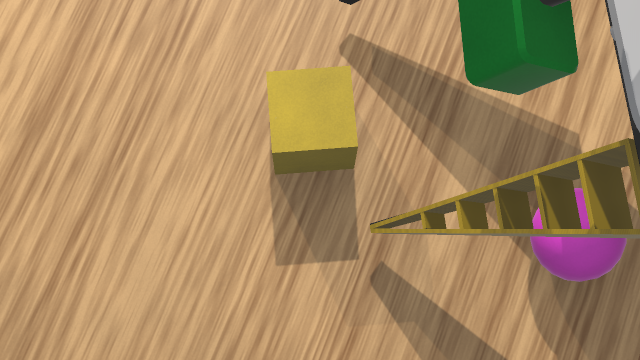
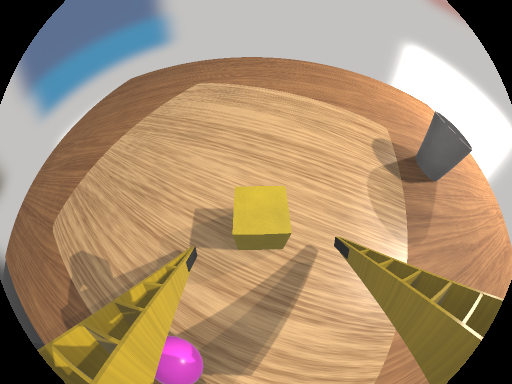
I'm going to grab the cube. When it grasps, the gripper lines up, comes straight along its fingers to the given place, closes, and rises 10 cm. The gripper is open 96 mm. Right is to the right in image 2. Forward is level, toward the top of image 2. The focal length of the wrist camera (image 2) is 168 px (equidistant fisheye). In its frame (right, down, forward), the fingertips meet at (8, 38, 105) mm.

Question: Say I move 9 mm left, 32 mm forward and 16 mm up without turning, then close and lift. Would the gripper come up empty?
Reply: No.

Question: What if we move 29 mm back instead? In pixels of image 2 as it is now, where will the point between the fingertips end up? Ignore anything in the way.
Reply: (269, 293)
